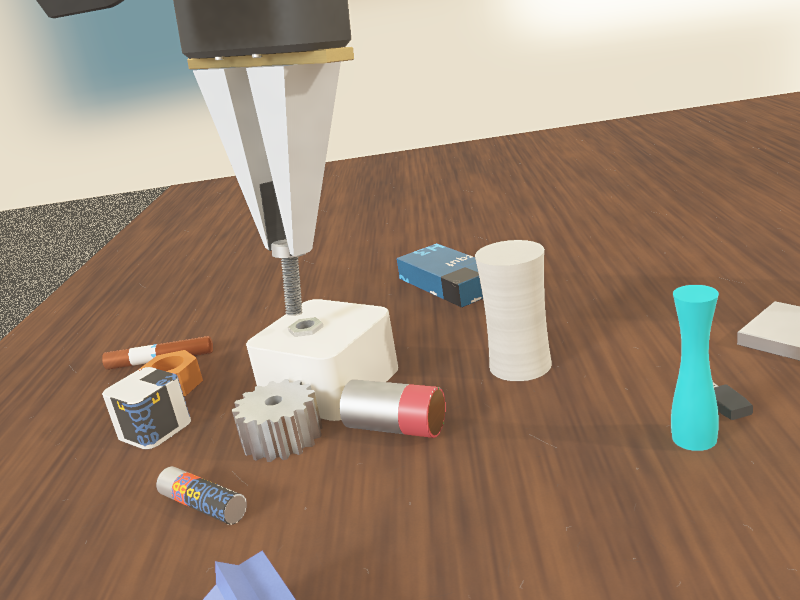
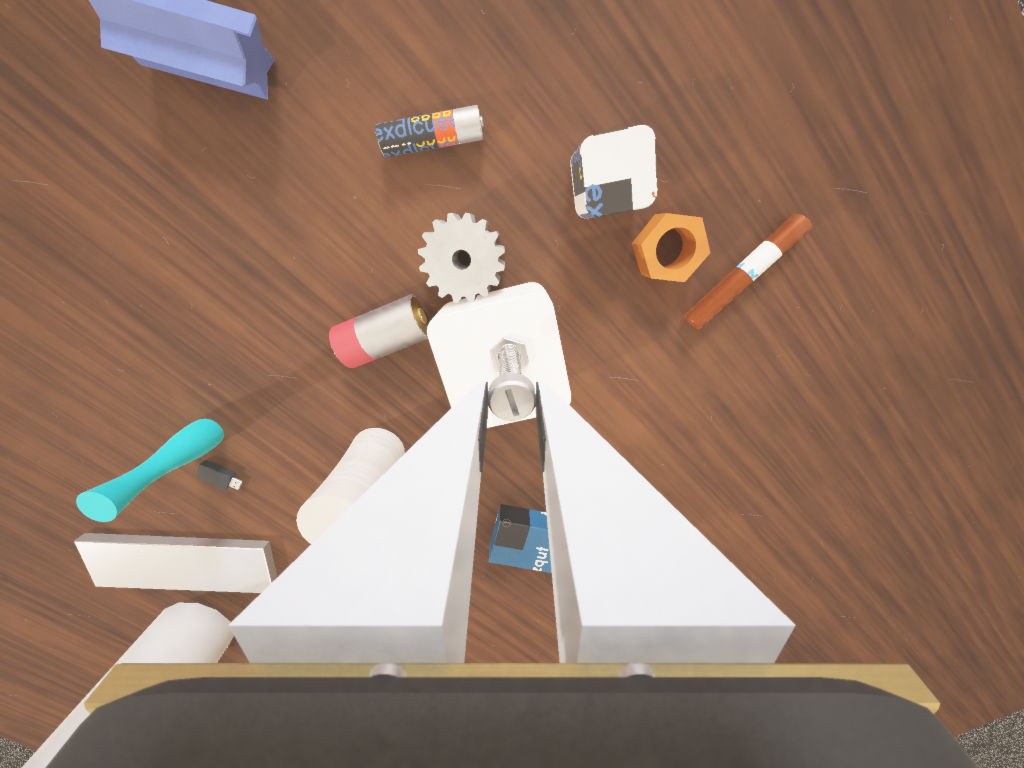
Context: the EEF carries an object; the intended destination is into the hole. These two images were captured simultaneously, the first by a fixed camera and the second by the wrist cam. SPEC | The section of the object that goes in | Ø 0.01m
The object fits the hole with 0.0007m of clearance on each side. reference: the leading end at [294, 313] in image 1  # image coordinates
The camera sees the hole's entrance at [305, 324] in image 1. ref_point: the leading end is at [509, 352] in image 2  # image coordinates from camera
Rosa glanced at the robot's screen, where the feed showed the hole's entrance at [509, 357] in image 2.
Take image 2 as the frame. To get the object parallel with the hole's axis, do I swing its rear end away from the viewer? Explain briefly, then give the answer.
Leading end at [509, 352]
30 mm back along its center line: [511, 386]
If it were straight, that would be at [508, 374]
The difference has a component of 12.1 px away from the viewer
At about 2.27 px/mm, that's 12.1 / 2.27 = 5.3 mm
Its rear end leans asin(5.3 / 30) = 10° that way, so its leading end points toward the viewer
=> no
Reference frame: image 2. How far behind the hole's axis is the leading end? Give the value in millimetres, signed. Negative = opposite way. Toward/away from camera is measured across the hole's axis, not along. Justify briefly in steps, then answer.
Image 2: leading end at [509, 352], hole at [509, 357]
Image 1: leading end at [294, 313], hole at [305, 324]
Let g be the gap along the axis, d the offset away from image 2's camera, and s the offset to the right in image 2
s ≈ -0.1 mm
In image 2 it looks -2.4 mm out along the axis: 0.31 g + 0.95 d = -2.4
In image 1 it looks 7.4 mm out along the axis: 0.91 g + 0.22 d + 0.34 s = 7.4
Solving: g = 9.5 mm, d = -5.6 mm
=> -5.6
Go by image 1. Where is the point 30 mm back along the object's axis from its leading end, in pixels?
[290, 262]
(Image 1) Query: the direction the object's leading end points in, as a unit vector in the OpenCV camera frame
[0.05, 0.97, 0.25]
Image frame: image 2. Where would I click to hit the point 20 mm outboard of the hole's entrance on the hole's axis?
[509, 371]
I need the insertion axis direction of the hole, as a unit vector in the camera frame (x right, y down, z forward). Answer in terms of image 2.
[0.00, -0.38, 0.93]
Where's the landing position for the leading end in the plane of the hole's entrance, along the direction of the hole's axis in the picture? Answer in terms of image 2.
[509, 346]
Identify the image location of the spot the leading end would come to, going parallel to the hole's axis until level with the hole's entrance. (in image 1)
[297, 328]
